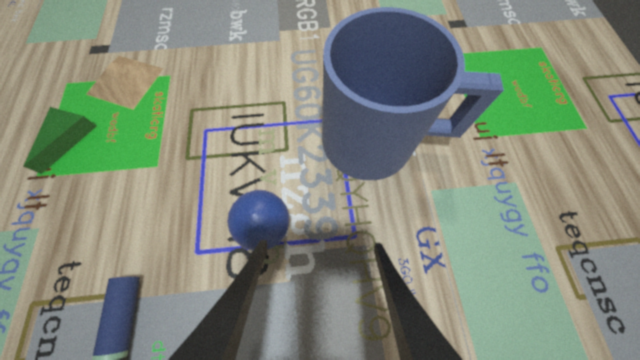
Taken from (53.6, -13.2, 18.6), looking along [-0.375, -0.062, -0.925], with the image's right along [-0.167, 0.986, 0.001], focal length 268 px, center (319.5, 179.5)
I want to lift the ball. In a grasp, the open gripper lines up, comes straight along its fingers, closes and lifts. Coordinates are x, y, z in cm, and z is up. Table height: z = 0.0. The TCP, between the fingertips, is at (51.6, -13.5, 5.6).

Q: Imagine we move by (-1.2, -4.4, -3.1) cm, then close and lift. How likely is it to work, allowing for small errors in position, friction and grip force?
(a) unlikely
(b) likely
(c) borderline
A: c

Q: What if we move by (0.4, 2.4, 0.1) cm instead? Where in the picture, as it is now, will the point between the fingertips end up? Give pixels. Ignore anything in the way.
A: (369, 262)

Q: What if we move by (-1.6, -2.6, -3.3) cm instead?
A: (282, 219)
